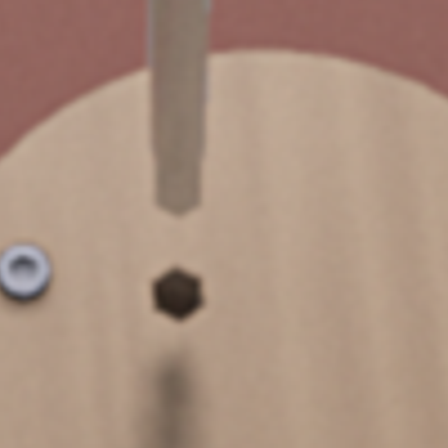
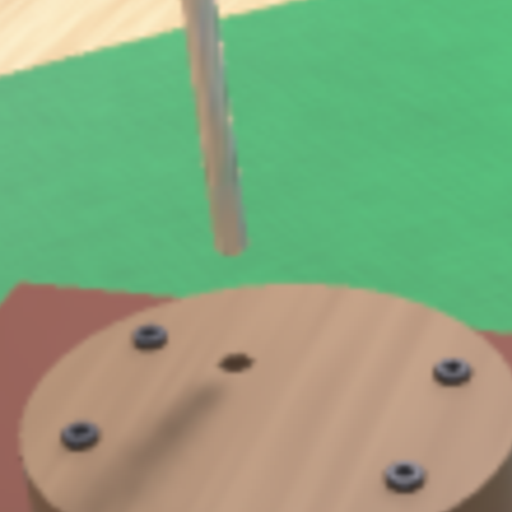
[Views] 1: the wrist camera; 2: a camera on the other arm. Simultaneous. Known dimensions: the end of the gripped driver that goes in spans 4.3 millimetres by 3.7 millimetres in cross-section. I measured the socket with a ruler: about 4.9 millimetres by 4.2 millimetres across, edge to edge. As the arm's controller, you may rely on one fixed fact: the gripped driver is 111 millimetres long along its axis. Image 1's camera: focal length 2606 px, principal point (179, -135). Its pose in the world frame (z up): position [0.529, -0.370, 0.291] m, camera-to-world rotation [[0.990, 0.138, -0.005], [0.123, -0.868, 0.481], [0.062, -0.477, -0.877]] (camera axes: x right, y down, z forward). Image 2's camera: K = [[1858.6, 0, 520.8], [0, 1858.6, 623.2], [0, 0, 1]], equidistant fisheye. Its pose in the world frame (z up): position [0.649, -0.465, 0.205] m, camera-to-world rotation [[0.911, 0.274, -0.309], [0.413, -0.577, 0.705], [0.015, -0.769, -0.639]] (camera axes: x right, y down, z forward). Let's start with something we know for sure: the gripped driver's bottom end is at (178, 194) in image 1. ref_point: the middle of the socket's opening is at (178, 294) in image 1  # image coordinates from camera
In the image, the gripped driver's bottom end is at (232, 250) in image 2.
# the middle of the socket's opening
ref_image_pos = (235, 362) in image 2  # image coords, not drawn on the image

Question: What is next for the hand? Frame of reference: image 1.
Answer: Tilt the gripped driver's rear end 3° right, pivoting on its tip. Twist it 5° counterclockwise, as seen from its rear end. Move the gripped driver 1 mm right and 3 mm to the near side. Then push it straight in.
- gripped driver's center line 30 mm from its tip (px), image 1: (178, 40)
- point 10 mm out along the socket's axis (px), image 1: (185, 253)
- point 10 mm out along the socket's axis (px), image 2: (230, 295)
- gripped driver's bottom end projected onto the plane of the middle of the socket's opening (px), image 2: (240, 349)
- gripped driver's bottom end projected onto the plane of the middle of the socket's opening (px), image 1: (167, 257)
